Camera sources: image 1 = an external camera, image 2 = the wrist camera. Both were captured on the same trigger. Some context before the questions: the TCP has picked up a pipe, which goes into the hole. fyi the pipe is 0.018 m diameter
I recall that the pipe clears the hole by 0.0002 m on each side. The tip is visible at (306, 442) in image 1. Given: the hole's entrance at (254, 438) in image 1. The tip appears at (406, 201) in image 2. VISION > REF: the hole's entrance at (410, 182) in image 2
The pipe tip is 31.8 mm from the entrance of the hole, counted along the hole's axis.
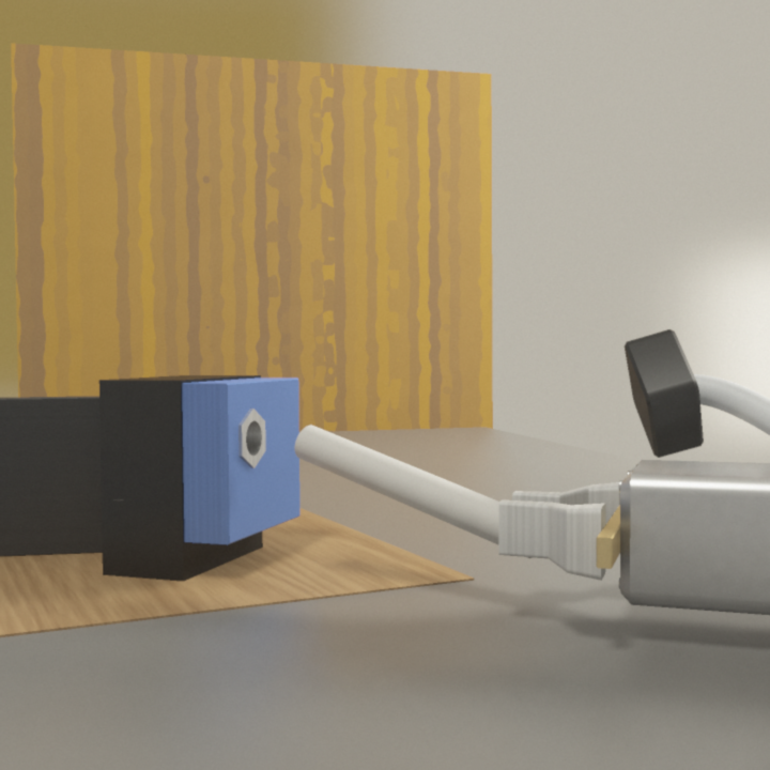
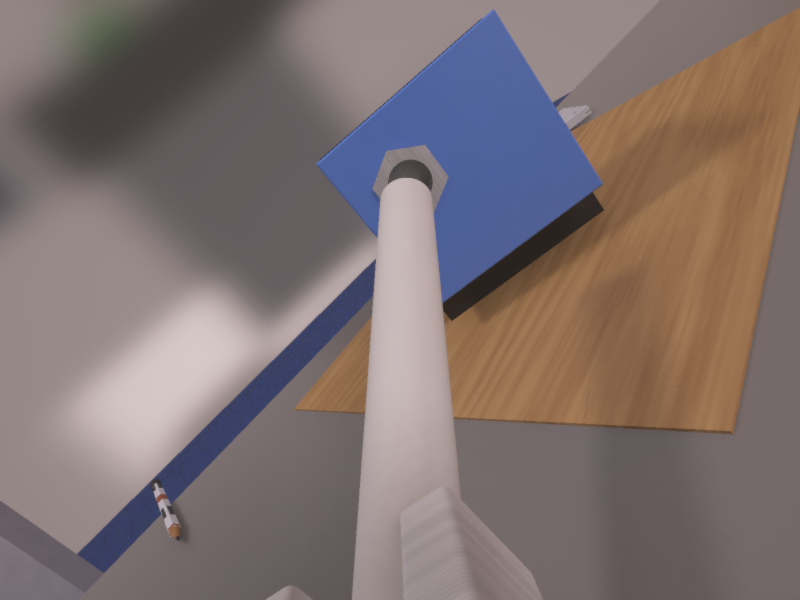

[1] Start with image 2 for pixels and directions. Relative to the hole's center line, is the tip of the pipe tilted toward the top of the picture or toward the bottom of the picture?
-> Up

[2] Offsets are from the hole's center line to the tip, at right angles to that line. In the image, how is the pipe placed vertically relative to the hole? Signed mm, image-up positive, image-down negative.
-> -3.3 mm

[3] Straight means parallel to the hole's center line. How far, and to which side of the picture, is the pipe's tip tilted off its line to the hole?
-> 2° to the right
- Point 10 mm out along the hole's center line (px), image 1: (271, 438)
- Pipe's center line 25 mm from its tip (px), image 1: (344, 458)
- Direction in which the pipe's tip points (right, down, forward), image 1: [-0.80, -0.29, 0.53]
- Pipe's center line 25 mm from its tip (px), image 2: (406, 243)
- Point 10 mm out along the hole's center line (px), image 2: (411, 185)
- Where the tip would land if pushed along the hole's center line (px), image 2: (403, 191)
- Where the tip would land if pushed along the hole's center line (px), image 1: (250, 440)
